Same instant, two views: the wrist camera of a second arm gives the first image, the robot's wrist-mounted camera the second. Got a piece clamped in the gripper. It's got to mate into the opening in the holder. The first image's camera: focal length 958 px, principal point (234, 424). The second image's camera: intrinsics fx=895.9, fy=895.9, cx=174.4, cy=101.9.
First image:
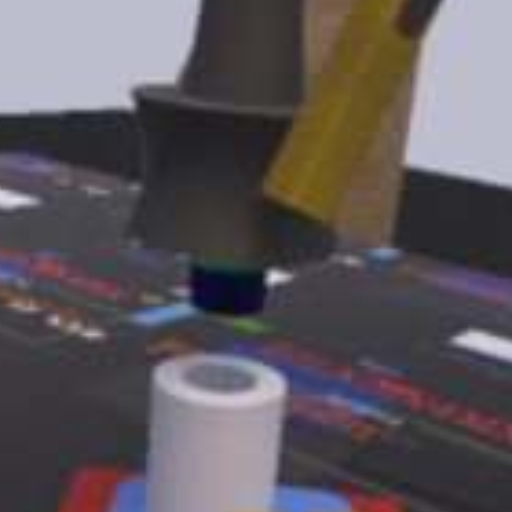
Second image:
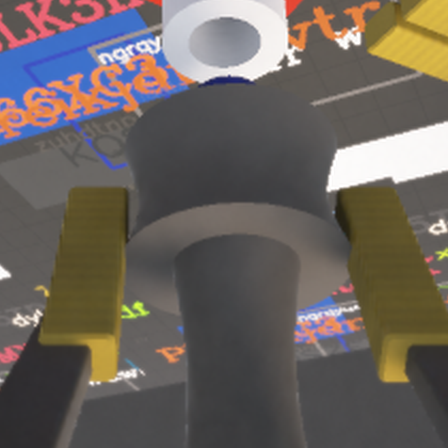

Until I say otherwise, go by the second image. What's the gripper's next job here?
It's lined up and straight, so guide it straight in.
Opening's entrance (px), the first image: (219, 378)
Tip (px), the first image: (226, 305)
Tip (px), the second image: (227, 98)
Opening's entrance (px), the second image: (224, 43)
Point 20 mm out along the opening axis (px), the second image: (229, 131)
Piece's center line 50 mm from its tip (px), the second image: (241, 384)
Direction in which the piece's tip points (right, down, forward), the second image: [0.00, -0.76, 0.64]
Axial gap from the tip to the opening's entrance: 13.0 mm
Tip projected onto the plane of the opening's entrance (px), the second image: (224, 43)
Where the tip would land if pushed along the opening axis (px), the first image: (219, 378)
